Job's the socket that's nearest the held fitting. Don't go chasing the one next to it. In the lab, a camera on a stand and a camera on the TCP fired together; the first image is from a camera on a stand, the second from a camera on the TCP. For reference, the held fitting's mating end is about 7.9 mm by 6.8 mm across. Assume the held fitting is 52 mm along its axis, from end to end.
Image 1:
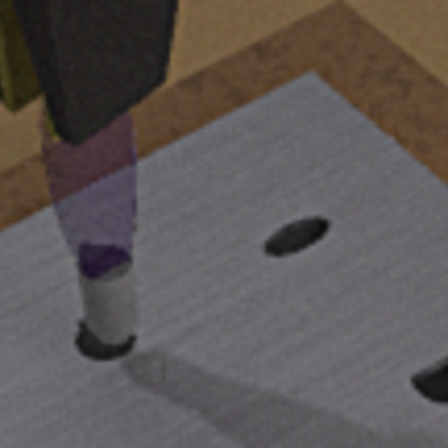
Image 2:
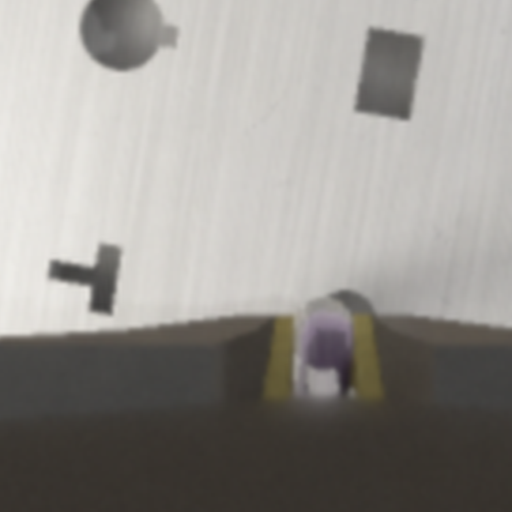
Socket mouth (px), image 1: [105, 339]
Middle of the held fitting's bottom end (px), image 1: [114, 334]
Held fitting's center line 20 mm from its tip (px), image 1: [98, 213]
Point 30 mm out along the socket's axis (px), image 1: [81, 156]
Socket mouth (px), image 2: [345, 321]
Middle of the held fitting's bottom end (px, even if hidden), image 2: [323, 320]
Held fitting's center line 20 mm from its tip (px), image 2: [323, 356]
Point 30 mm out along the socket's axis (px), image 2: [348, 377]
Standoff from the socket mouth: 3.0 mm
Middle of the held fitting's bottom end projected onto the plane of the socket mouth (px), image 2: [323, 316]
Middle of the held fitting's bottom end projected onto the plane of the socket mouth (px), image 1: [116, 352]
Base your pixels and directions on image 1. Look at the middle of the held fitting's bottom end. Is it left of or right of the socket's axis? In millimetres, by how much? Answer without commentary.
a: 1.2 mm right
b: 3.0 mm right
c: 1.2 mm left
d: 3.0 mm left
a
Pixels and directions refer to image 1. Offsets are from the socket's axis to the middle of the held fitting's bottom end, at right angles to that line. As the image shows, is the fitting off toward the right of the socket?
Yes
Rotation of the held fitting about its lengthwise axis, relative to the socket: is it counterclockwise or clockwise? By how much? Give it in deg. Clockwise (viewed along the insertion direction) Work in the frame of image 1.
3 degrees counterclockwise
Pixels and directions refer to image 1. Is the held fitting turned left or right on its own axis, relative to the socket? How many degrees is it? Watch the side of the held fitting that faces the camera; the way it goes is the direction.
3 degrees right
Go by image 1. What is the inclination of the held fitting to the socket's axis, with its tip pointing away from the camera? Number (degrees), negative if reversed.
0
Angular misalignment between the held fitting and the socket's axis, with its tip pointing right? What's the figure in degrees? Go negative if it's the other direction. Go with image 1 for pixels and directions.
0
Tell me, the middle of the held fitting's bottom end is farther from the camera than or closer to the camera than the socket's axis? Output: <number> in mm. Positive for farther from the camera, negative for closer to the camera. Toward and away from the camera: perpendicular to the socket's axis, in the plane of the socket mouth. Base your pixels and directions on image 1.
-2.4
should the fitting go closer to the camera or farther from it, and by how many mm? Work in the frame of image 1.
farther from the camera, 2.4 mm
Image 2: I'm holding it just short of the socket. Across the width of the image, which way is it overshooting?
To the left.
